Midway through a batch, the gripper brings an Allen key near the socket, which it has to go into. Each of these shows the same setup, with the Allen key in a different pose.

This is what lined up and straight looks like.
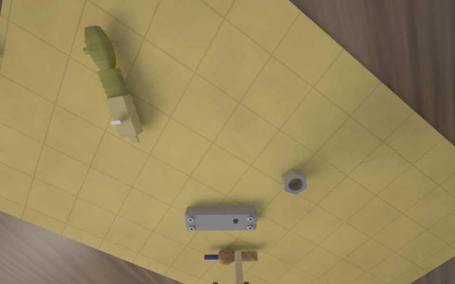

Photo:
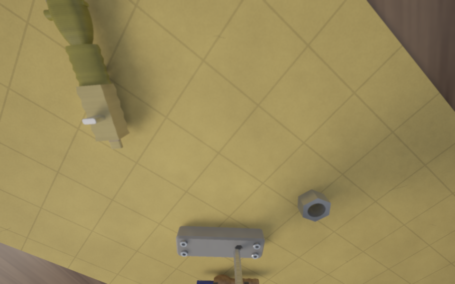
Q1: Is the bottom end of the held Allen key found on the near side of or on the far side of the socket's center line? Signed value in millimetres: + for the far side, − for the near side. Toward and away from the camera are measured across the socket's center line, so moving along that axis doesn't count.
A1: +1.1
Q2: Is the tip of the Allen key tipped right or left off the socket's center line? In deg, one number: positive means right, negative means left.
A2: -1
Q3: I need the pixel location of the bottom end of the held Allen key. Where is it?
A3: (236, 250)

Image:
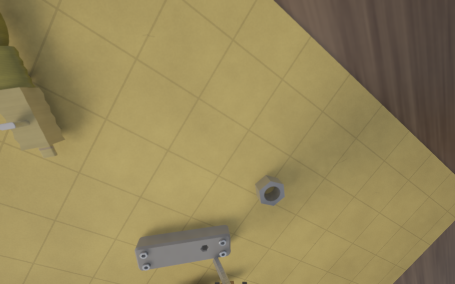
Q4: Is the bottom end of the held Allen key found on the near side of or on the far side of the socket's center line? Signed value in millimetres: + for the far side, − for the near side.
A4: +10.1
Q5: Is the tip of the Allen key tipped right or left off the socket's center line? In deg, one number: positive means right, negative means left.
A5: -16
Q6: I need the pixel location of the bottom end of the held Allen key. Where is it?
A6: (215, 259)

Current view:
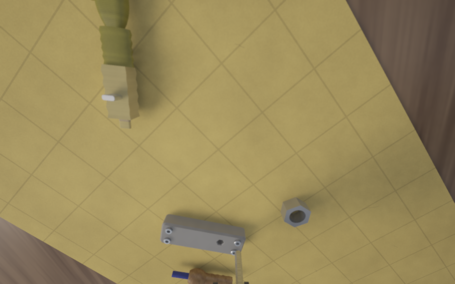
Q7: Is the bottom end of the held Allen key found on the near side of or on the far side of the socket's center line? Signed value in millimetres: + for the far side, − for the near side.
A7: +0.9
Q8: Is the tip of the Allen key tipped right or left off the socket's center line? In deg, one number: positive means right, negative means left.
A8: 0
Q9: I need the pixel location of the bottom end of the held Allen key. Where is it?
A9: (237, 252)

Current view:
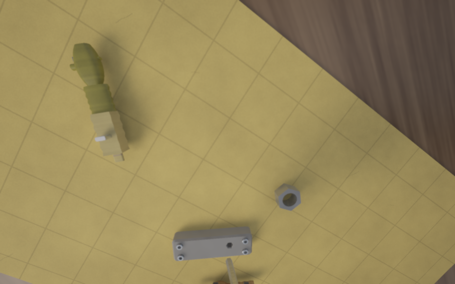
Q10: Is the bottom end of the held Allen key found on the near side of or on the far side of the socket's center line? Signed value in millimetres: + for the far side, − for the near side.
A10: -0.3
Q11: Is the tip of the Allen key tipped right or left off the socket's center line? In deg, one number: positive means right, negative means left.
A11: -6
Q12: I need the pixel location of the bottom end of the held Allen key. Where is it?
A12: (228, 260)
